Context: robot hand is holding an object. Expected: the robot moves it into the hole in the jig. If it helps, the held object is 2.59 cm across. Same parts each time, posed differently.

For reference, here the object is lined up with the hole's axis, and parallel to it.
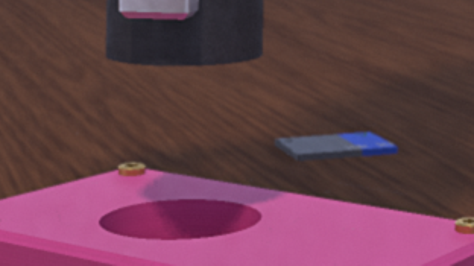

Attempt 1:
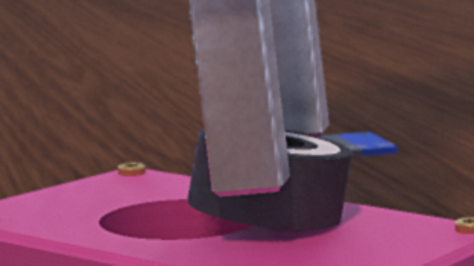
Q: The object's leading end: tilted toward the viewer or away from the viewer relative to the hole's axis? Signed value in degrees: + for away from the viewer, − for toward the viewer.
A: -2

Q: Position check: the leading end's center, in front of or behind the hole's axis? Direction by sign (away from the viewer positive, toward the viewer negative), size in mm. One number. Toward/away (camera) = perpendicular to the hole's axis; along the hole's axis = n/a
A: -4.5

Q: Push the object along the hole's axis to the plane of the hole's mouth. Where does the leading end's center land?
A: (264, 222)

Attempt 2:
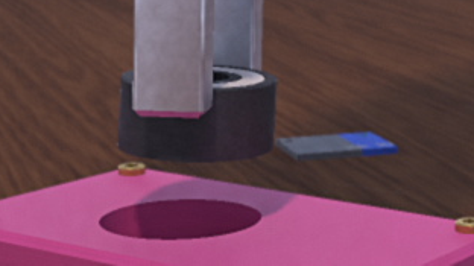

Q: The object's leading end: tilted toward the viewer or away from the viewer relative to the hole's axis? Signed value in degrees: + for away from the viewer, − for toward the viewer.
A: 0

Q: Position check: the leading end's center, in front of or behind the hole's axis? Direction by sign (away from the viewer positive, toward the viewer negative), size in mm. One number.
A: 0.0

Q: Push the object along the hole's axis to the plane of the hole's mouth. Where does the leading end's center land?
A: (194, 217)

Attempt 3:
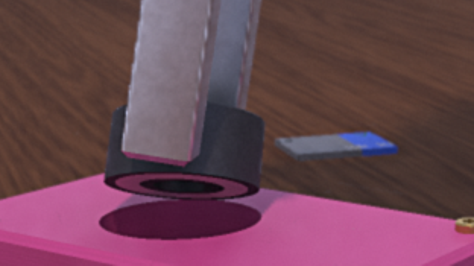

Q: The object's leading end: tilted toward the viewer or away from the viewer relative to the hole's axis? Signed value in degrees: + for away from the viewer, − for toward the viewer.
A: -23

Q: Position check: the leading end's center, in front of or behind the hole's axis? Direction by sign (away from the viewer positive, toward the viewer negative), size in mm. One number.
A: 0.4

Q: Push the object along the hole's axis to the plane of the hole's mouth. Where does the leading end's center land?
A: (181, 217)

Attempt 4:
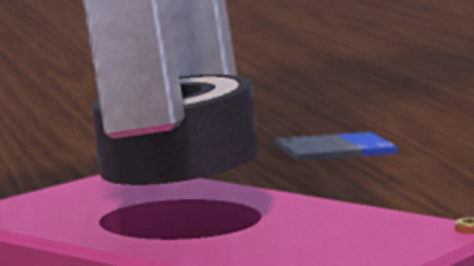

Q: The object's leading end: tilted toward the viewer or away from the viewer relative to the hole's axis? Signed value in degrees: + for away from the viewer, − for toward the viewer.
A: 2

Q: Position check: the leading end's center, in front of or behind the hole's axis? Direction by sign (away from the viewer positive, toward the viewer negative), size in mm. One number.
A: -3.6

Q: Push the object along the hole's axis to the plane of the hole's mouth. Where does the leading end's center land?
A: (178, 223)
